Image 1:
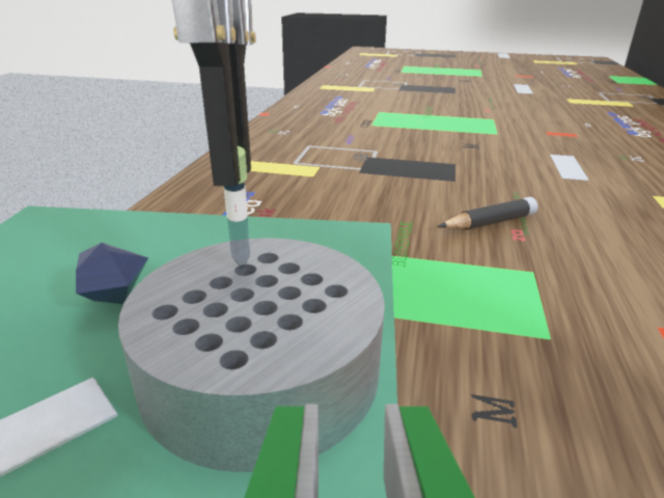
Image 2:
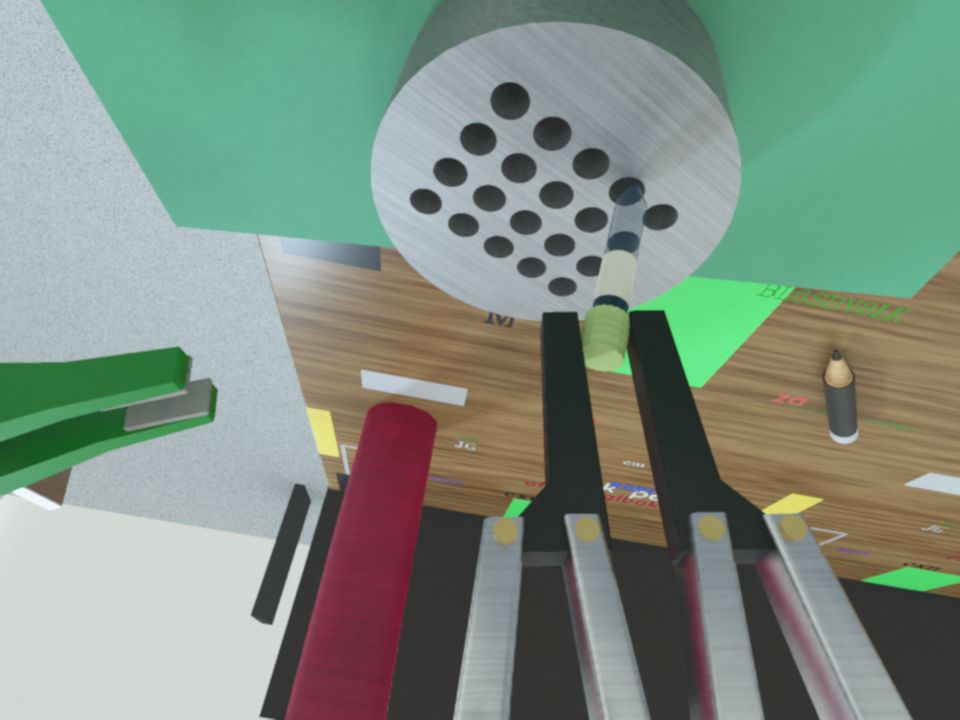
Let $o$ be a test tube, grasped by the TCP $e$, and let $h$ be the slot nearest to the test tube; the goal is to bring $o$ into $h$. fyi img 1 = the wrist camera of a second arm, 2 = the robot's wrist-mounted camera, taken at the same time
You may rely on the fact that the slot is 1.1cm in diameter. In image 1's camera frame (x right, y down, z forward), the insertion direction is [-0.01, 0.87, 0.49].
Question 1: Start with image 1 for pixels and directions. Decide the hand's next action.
Swing the test tube's back end 9° to the far side, pivoting on its tip. Move the test tube 1.6 mm right and 2.4 mm to the near side. Then slide it straight in.
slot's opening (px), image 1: (245,269)
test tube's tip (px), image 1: (242,267)
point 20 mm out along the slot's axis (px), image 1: (242,234)
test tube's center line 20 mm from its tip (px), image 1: (239,235)
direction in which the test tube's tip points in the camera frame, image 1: [-0.04, 0.78, 0.62]
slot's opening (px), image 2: (626,191)
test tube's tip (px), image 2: (634,187)
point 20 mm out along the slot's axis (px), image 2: (628,237)
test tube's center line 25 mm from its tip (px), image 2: (622,246)
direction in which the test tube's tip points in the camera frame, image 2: [0.28, -0.82, 0.51]
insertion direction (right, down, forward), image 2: [0.13, -0.82, 0.56]
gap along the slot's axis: 0.3 mm
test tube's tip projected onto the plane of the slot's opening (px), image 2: (634,186)
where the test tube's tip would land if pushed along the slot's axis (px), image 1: (242,267)
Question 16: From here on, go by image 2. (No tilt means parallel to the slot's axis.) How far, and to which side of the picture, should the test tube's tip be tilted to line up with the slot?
9° to the left
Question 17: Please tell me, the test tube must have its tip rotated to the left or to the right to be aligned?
To the left.
